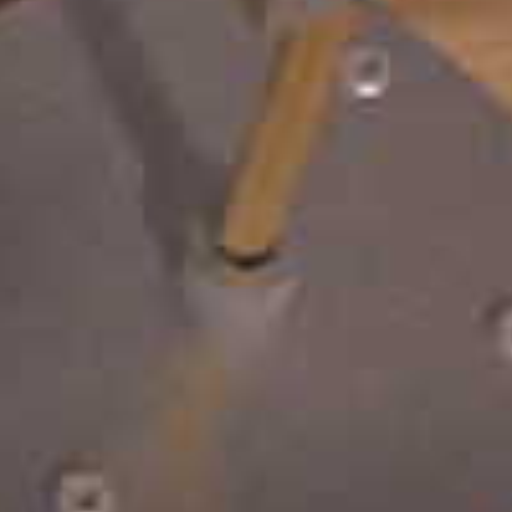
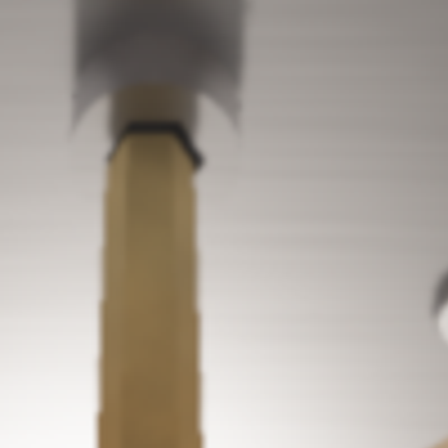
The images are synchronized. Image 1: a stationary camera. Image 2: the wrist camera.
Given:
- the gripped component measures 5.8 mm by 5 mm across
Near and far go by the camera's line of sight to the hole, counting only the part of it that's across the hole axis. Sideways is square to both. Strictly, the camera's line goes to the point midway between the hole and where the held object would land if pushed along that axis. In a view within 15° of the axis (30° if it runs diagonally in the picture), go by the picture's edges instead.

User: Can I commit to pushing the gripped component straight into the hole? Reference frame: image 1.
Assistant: Yes. It's lined up and straight, so guide it straight in.

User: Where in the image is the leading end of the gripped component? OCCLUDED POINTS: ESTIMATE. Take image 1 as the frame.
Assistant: (243, 235)

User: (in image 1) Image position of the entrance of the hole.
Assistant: (245, 241)

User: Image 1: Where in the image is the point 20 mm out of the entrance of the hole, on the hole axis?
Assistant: (282, 139)

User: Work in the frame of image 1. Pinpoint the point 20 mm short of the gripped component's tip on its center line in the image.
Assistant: (280, 133)

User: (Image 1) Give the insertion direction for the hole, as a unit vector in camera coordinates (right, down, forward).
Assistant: [-0.02, 0.60, 0.80]

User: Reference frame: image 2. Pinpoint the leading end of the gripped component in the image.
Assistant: (150, 166)

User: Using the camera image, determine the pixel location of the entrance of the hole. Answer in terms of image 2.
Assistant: (154, 160)

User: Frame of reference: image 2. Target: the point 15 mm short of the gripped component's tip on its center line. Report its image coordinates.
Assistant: (149, 296)

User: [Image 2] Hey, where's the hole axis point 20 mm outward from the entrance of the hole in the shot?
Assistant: (154, 337)

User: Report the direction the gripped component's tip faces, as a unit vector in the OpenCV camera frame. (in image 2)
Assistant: [0.01, -0.60, 0.80]

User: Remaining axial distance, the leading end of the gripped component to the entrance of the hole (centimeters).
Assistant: 0.1 cm

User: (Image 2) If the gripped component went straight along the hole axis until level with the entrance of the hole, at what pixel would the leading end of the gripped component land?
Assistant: (150, 158)

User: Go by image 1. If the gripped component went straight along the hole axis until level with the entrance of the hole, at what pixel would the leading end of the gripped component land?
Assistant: (241, 240)
